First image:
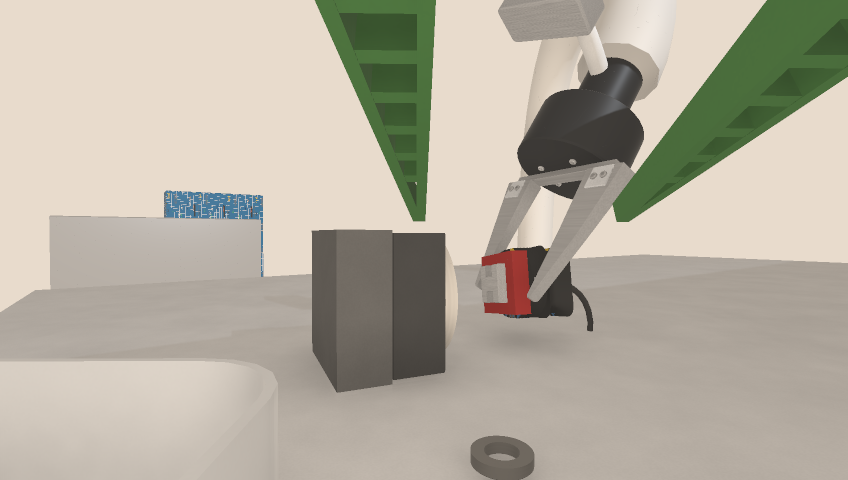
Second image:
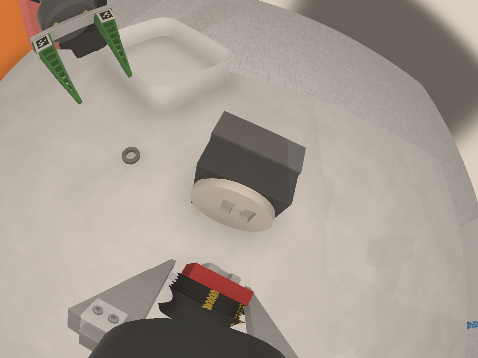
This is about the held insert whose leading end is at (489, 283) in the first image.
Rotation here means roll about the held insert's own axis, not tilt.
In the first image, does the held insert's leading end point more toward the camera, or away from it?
toward

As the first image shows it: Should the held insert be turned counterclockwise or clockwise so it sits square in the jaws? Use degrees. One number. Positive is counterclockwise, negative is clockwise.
-9
